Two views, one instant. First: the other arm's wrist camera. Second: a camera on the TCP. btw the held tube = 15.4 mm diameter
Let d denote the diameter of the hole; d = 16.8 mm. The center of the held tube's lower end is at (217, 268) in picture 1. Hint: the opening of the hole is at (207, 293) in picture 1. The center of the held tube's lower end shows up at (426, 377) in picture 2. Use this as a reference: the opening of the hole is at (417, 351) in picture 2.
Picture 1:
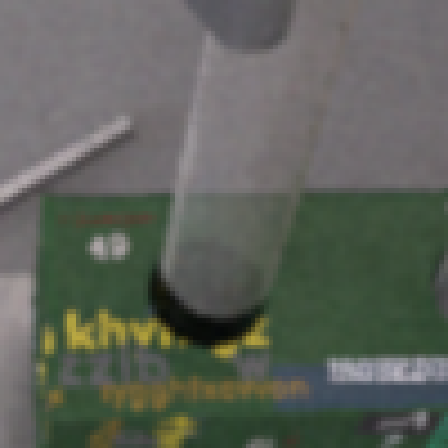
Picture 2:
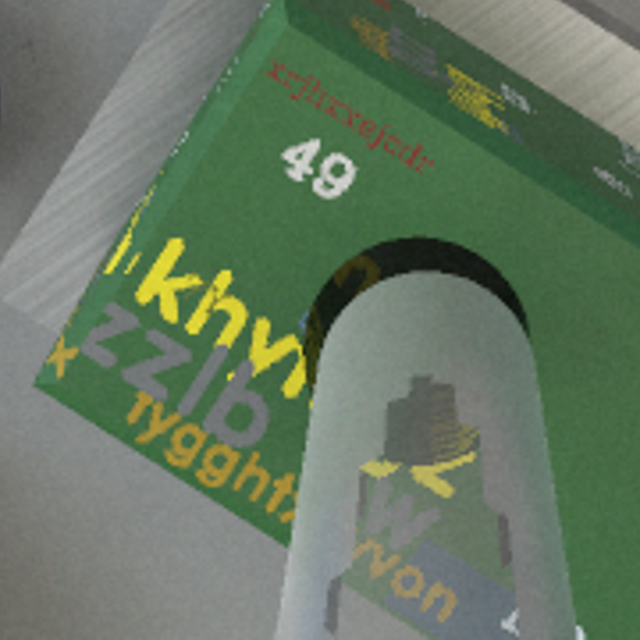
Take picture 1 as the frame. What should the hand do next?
Shift the held tube 0.5 mm towards the camera. Then slide it straight in.

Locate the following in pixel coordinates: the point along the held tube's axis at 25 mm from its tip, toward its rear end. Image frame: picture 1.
(240, 179)

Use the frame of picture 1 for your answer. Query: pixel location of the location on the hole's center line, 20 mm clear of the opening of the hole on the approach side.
(224, 227)

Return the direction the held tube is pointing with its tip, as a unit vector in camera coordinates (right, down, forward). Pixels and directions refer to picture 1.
[-0.06, 0.49, 0.87]

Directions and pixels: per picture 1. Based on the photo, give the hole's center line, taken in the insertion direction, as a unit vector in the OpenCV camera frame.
[-0.07, 0.49, 0.87]

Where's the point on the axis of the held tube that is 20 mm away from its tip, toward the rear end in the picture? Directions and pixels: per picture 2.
(426, 459)

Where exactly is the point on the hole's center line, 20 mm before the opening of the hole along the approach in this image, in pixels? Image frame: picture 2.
(416, 427)

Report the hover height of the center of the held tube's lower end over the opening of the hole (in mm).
7.2

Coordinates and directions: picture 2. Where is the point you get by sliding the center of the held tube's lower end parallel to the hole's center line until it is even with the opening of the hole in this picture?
(426, 351)

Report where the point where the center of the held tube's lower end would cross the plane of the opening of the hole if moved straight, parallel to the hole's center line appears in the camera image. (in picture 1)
(211, 291)
